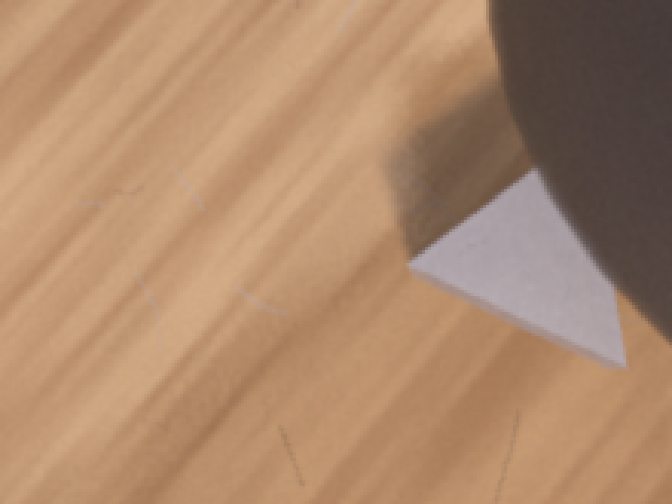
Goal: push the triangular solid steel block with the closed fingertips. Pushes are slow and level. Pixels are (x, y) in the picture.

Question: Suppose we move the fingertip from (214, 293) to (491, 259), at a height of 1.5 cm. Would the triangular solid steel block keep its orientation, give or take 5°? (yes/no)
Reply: yes
